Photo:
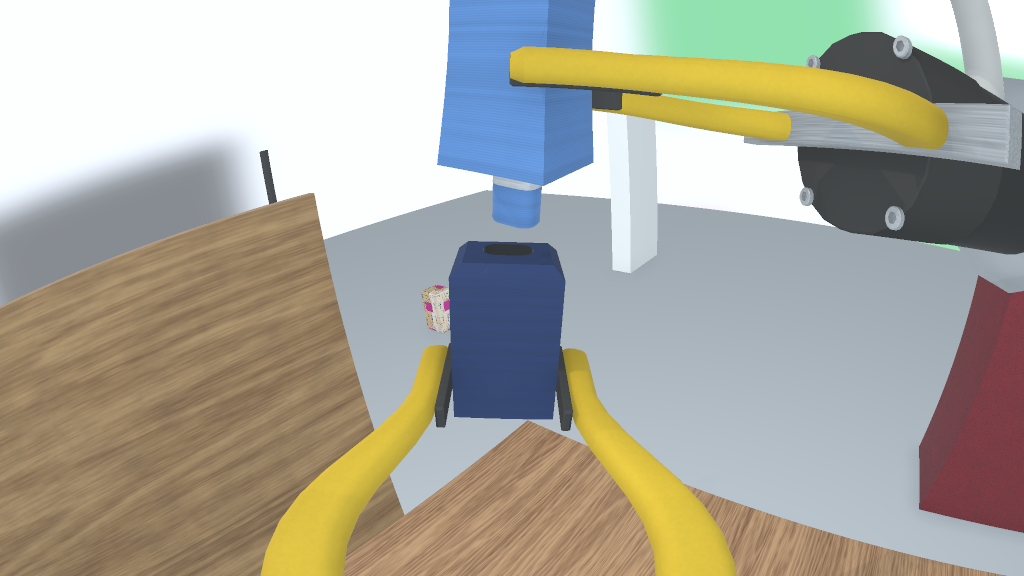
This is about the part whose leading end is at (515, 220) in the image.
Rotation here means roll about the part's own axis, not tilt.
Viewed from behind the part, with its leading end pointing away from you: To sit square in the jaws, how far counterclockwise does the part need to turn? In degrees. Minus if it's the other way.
31.8
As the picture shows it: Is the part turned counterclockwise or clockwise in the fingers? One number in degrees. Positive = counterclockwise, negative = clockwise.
-31.8
